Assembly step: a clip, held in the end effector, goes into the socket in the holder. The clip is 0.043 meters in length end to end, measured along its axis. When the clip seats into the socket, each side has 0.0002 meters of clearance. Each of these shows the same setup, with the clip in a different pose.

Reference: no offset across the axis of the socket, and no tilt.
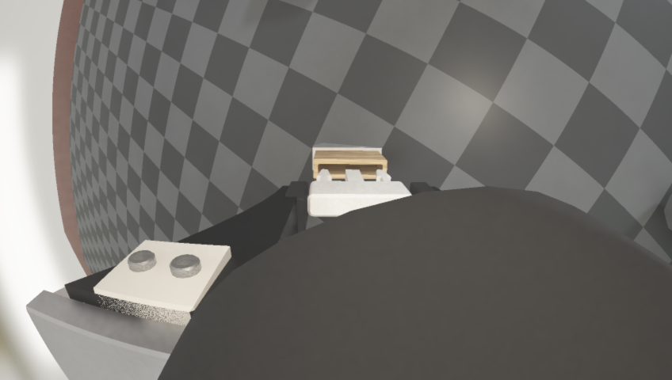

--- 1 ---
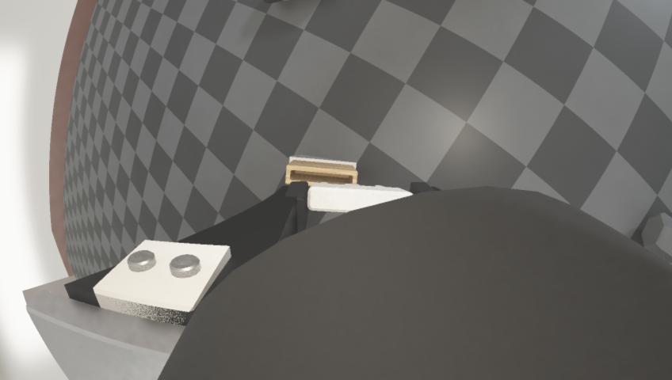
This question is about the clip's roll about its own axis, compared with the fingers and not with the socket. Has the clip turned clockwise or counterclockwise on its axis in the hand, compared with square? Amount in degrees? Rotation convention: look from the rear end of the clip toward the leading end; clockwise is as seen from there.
3° clockwise
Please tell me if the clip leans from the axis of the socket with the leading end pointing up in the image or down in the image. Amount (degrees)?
6° down
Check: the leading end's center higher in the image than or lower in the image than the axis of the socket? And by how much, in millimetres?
2.9 mm lower
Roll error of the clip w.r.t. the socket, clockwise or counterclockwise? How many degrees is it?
2° counterclockwise
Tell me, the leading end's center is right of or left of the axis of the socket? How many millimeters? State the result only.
14.5 mm right
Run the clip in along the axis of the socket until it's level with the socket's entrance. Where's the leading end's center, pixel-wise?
(348,183)
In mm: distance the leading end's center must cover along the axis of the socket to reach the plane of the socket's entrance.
Unclear from nearly end-on: roughly 10 to 27 mm. A look from the side would help.

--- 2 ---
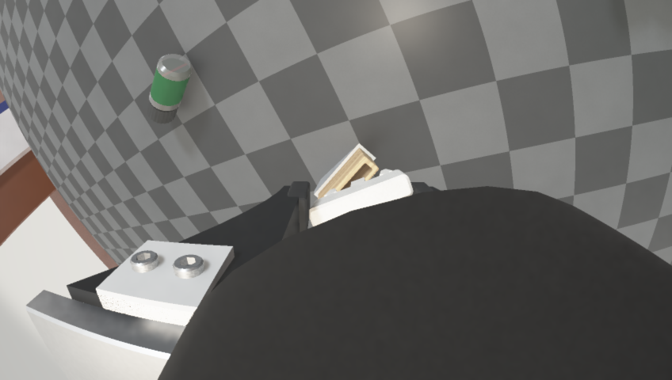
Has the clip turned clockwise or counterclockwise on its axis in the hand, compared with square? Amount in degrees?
22° counterclockwise
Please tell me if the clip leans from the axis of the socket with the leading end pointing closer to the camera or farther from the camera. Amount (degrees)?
9° farther
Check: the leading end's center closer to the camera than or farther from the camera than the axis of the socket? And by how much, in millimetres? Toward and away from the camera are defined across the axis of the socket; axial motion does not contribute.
4.0 mm closer
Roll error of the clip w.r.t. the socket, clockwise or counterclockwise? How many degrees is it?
28° clockwise
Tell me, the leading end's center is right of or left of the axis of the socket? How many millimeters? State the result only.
6.5 mm right
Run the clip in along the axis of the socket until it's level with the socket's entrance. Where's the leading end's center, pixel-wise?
(357,179)
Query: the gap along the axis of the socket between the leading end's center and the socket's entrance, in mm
9.1

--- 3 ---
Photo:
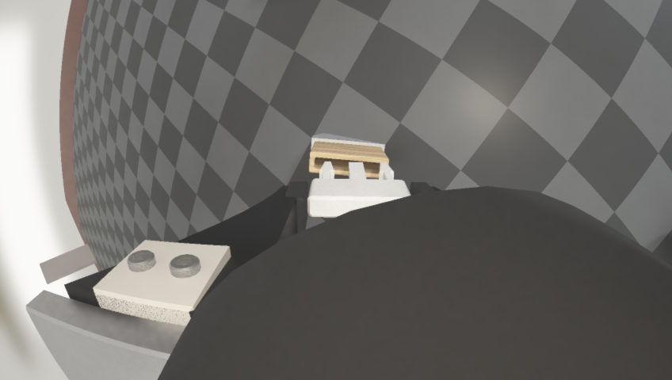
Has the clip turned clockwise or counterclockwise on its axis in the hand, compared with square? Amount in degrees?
0°
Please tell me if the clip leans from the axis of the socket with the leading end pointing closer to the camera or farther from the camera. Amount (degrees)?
3° closer
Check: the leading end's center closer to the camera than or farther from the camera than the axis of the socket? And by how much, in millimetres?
0.8 mm farther
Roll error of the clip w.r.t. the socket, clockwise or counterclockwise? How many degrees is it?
4° counterclockwise
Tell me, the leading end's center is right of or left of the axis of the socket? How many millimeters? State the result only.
3.0 mm right
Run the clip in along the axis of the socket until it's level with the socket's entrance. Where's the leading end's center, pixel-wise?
(355,166)
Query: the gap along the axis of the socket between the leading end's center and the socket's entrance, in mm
1.6

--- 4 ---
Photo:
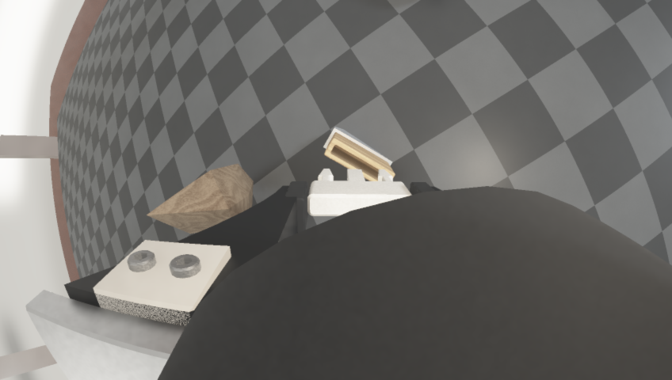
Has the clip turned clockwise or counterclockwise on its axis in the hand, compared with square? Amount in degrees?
0°
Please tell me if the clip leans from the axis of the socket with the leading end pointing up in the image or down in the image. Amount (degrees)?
0°
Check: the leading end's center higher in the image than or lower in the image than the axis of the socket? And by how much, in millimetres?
1.4 mm lower
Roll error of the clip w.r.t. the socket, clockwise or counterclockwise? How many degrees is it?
29° counterclockwise
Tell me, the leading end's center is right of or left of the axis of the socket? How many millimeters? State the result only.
3.4 mm left
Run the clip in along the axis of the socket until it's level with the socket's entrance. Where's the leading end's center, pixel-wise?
(353,167)
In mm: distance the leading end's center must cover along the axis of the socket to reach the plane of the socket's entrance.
Unclear from nearly end-on: roughly 8 to 25 mm. A look from the side would help.

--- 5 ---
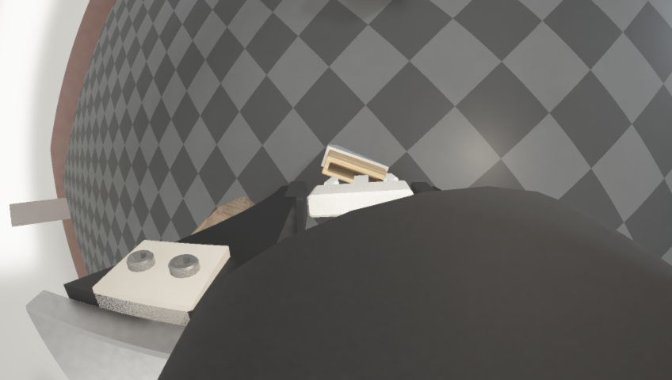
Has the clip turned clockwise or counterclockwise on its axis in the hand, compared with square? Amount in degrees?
5° counterclockwise
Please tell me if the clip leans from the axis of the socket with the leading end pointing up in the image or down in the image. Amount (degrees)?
3° down
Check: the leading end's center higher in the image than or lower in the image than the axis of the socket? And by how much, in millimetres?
2.7 mm higher
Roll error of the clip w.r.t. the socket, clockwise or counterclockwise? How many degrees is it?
24° counterclockwise
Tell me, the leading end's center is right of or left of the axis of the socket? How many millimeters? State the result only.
1.0 mm right
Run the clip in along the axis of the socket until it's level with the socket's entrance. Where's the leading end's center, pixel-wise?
(359,171)
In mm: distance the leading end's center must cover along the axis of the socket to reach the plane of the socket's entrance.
Unclear from nearly end-on: roughly 15 to 32 mm. A look from the side would help.

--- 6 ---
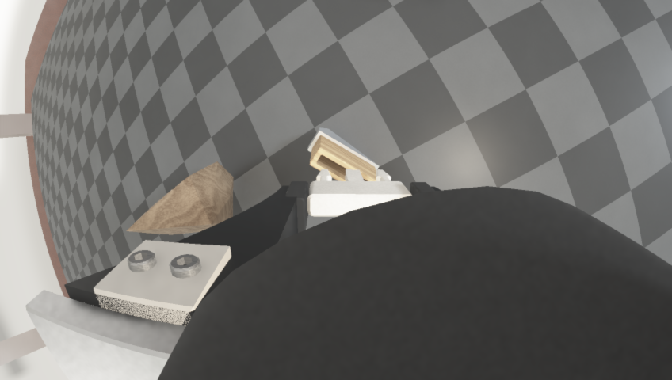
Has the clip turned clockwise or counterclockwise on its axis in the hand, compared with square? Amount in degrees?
0°
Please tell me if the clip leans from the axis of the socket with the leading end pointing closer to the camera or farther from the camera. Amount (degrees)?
7° farther
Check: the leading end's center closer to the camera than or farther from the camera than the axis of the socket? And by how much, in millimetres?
2.3 mm closer
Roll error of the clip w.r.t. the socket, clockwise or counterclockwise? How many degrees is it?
31° counterclockwise
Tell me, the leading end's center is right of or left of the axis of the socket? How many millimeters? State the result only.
2.4 mm right
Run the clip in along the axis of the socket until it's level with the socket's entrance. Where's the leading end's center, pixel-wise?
(351,169)
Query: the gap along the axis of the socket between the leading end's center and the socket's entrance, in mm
6.2

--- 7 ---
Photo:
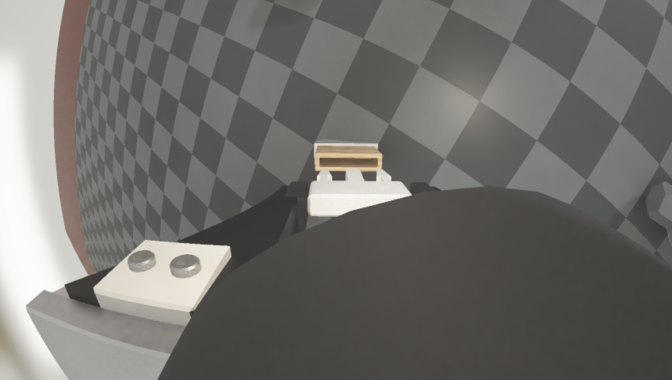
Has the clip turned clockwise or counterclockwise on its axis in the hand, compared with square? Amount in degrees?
0°
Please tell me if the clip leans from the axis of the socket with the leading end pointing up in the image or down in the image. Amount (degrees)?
0°
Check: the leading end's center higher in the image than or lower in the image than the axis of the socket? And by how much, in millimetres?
0.0 mm
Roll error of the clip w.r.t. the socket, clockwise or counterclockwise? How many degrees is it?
0°
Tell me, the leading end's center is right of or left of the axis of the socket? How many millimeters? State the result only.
0.0 mm
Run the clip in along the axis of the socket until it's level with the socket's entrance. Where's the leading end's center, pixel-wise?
(348,162)
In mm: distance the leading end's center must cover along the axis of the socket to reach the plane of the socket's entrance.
Unclear from nearly end-on: roughly 21 to 38 mm. A look from the side would help.
